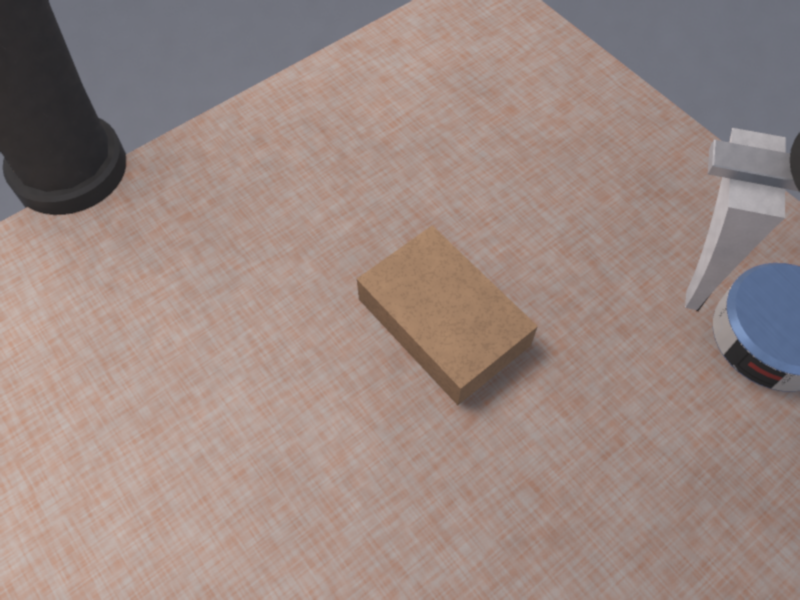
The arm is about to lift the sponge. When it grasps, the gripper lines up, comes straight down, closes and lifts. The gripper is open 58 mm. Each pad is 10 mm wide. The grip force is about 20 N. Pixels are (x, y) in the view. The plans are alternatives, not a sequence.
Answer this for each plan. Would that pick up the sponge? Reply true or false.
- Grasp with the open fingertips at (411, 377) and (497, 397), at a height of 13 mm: false
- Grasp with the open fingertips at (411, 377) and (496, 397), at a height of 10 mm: false
